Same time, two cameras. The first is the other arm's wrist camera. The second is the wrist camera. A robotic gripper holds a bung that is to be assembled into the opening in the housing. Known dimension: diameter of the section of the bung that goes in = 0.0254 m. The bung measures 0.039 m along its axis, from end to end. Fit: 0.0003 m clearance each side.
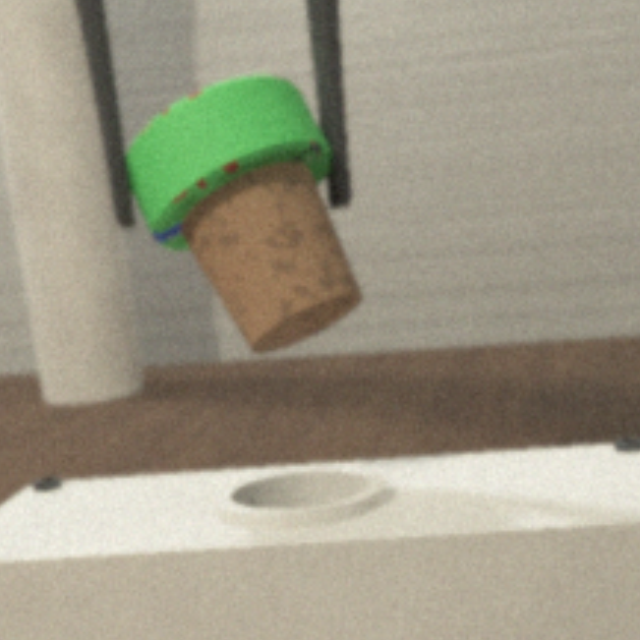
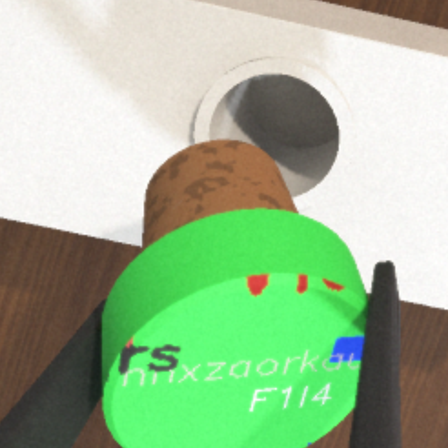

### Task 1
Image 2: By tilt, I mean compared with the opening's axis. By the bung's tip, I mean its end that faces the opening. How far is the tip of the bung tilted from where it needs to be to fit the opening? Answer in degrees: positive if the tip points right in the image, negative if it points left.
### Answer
-19°
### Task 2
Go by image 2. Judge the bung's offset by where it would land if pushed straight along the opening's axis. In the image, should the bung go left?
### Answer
No
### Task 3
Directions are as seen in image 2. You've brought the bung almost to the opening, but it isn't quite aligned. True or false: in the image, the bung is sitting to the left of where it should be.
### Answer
True
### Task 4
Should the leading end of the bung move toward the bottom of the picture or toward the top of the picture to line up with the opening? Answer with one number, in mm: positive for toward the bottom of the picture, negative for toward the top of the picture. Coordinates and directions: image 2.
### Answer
-1.8
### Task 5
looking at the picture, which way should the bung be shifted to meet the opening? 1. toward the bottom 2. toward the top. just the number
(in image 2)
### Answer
2
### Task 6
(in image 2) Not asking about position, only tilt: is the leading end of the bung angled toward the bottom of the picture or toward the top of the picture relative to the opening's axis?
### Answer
up
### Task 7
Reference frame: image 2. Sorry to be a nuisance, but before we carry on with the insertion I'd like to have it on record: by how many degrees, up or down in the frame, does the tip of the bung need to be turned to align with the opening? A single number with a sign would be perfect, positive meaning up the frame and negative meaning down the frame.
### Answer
-21°
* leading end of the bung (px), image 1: [307, 324]
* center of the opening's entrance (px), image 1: [300, 488]
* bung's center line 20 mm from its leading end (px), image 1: [258, 226]
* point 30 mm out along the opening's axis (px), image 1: [282, 325]
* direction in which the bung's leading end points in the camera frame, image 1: [0.45, 0.89, -0.07]
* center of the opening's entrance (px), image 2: [274, 137]
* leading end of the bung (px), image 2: [215, 194]
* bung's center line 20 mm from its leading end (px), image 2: [231, 279]
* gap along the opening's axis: 29.7 mm
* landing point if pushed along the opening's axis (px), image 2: [251, 146]
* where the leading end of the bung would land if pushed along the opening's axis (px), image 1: [323, 483]
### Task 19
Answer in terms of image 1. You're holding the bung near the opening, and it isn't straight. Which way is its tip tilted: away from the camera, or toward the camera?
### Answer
toward
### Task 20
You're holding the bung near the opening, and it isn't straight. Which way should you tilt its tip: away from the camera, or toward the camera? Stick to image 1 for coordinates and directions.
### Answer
away
